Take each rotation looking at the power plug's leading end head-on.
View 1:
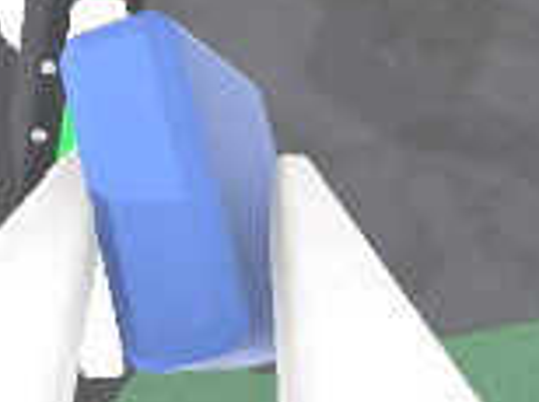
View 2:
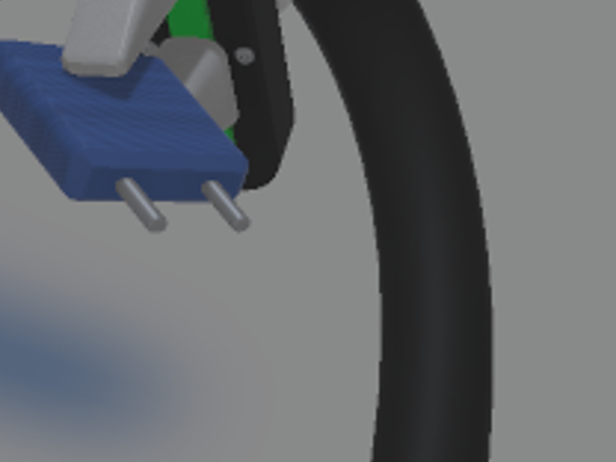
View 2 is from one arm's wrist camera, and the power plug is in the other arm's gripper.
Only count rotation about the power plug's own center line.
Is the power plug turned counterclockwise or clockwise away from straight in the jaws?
clockwise
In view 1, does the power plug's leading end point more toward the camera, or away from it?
away
